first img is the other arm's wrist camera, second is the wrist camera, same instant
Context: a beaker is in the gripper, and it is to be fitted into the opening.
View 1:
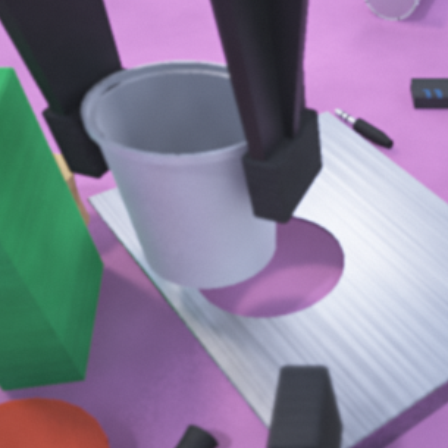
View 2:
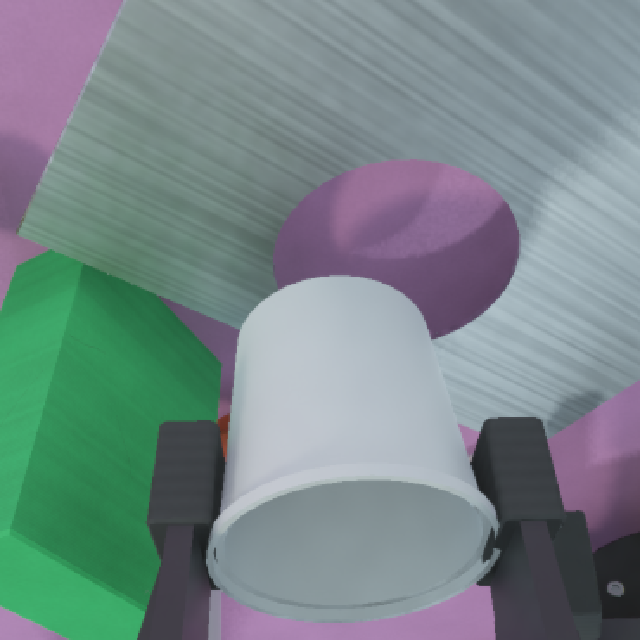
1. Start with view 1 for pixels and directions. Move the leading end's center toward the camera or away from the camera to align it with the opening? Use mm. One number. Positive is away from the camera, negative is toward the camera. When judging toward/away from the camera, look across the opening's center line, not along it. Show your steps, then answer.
View 1: leading end at x=211, y=244, opening at x=270, y=262
View 2: leading end at x=332, y=348, opening at x=395, y=264
Let g be the gap along the axis, d the offset away from view 1's camera, and s the offset to the right in view 1
s ≈ -15.6 mm
In view 1 it looks 7.4 mm out along the axis: 0.73 g + 0.68 d + 0.04 s = 7.4
In view 2 it looks 13.9 mm out along the axis: 0.67 g - 0.68 d - 0.31 s = 13.9
Solving: g = 12.2 mm, d = -1.3 mm
=> 1.3
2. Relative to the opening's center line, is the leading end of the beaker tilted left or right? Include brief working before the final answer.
Leading end at x=211, y=244
30 mm back along its center line: x=194, y=154
If it were straight, that would be at x=187, y=155
The difference has a component of 6.6 px right
At about 4.18 px/mm, that's 6.6 / 4.18 = 1.6 mm
Its back end leans asin(1.6 / 30) = 3° that way, so its leading end points left
=> left
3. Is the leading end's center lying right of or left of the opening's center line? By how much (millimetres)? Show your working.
Leading end at x=211, y=244, opening at x=270, y=262
Gap along the axis ≈ 12.2 mm
Pushed straight in, it lands at x=219, y=274
Its miss has a component of 52.6 px left
Scale that way ≈ 3.38 px/mm
Offset = 52.6 / 3.38 = 15.6 mm
=> 15.6 mm left
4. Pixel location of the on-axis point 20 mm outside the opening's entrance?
x=261, y=211
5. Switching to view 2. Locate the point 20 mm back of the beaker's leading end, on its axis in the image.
x=341, y=432
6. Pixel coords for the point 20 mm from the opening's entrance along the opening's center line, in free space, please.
x=405, y=342
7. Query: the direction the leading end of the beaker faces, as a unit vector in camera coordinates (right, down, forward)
[-0.05, -0.73, 0.68]
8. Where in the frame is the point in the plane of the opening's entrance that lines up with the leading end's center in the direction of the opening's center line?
x=330, y=303
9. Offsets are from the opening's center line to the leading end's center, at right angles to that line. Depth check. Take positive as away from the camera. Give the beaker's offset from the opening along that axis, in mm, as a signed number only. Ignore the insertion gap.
+8.6
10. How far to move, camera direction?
8.6 mm toward the camera.
